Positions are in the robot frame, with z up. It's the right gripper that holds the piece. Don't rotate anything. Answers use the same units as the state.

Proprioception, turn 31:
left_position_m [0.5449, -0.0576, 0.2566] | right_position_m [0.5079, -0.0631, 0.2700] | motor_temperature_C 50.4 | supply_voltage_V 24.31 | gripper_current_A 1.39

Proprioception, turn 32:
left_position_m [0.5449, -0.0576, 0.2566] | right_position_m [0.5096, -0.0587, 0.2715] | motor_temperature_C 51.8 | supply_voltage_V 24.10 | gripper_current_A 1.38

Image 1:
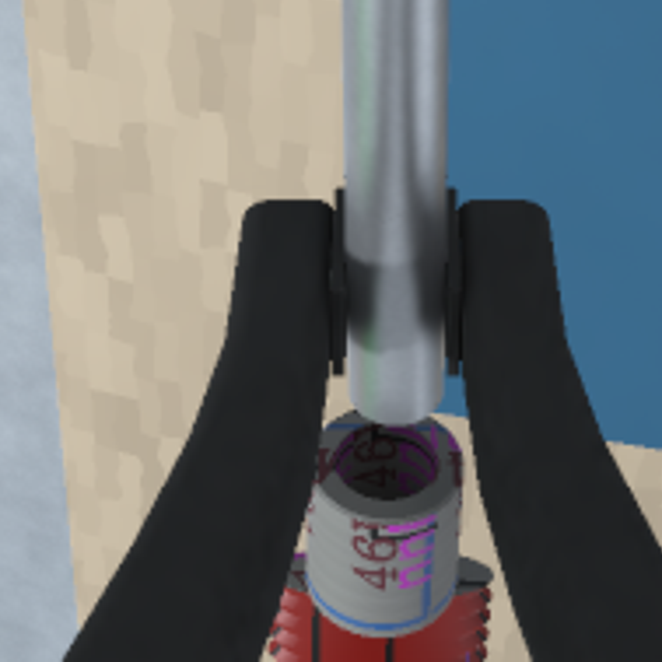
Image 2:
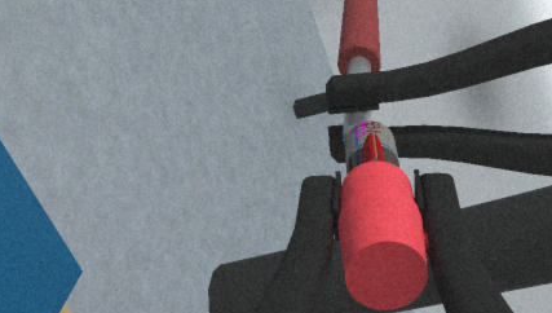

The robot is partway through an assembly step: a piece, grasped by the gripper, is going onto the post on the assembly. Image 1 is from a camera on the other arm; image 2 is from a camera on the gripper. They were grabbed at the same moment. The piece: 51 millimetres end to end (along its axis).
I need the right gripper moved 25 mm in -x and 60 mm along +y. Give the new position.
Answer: [0.4846, 0.0013, 0.2715]
